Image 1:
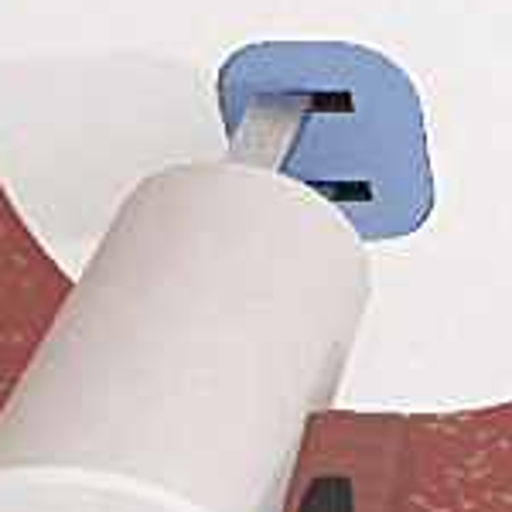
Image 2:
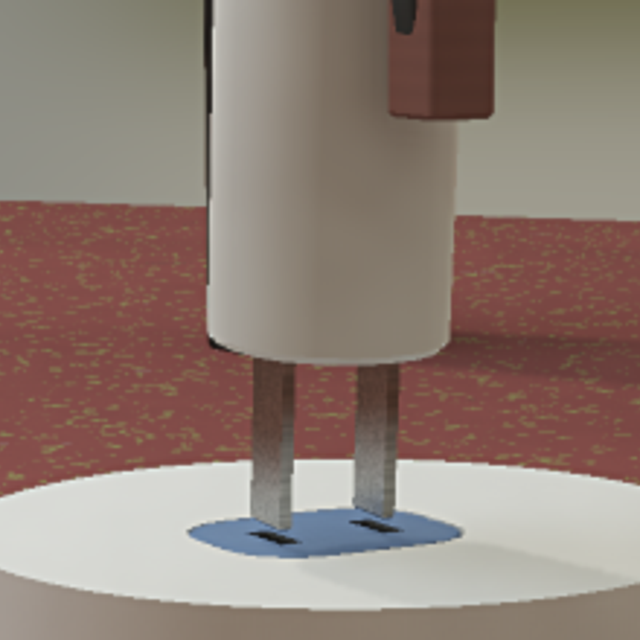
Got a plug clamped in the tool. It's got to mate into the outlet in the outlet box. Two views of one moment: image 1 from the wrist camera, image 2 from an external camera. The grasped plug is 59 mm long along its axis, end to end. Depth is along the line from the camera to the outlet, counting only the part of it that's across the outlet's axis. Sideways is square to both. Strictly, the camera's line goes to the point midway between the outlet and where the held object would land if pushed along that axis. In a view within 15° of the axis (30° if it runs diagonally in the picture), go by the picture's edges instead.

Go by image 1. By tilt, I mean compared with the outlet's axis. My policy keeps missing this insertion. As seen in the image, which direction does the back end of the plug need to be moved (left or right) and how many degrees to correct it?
Right, 3 degrees
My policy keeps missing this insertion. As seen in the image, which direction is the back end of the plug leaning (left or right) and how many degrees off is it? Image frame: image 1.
Left, 3 degrees
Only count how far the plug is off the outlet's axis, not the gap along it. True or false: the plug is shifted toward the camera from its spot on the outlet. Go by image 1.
True
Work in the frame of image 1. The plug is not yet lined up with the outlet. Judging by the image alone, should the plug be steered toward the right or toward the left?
Toward the right
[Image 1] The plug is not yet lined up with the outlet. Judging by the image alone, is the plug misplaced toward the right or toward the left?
Toward the left
